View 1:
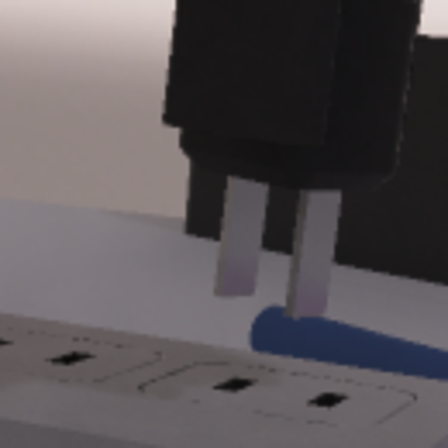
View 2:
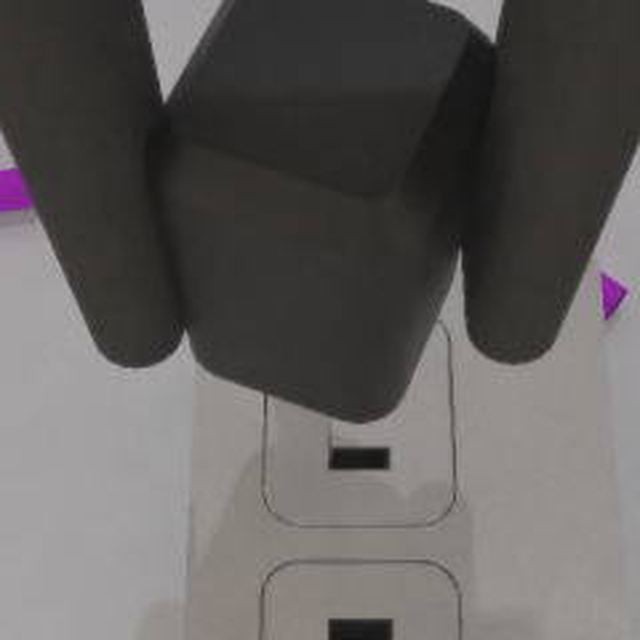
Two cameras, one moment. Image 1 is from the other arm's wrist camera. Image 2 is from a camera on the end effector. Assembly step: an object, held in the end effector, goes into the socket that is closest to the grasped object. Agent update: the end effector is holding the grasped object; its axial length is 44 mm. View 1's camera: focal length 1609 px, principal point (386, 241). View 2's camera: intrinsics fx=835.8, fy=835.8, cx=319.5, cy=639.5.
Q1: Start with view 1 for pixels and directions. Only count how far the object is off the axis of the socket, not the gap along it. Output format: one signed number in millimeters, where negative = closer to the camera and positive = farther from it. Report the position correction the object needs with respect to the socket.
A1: -5.7
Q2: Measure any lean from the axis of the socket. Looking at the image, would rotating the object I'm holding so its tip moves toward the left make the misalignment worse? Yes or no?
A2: Yes
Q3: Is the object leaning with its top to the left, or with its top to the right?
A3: Top to the right
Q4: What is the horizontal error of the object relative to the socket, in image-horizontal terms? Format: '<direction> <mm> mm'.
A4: left 2.5 mm
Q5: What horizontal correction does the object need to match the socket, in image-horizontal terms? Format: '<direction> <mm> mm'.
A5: right 2.5 mm
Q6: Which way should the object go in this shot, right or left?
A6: It should go right.
